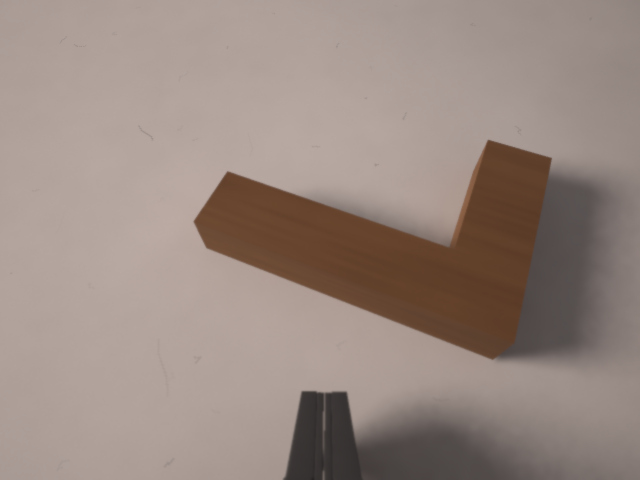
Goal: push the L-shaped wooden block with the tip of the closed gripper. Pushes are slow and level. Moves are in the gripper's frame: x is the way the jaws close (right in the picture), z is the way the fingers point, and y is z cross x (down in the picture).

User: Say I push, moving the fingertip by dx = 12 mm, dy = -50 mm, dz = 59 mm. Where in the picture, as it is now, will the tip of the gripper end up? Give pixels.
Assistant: (356, 207)

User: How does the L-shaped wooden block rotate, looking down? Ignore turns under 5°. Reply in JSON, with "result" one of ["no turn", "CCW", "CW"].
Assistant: {"result": "CW"}

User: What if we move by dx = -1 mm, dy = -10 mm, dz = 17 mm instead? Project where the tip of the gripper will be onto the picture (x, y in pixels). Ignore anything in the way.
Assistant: (322, 361)
